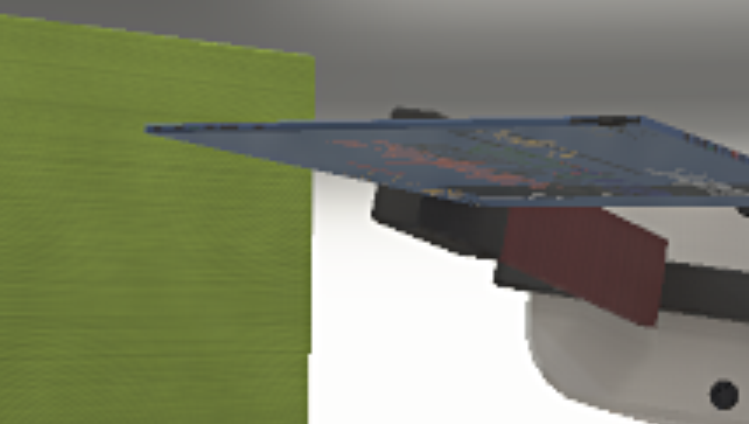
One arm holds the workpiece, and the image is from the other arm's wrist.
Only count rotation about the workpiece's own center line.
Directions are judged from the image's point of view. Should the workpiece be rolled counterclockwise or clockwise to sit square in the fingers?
Clockwise
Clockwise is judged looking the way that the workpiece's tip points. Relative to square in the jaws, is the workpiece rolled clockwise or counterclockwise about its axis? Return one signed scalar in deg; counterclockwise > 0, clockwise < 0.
-6
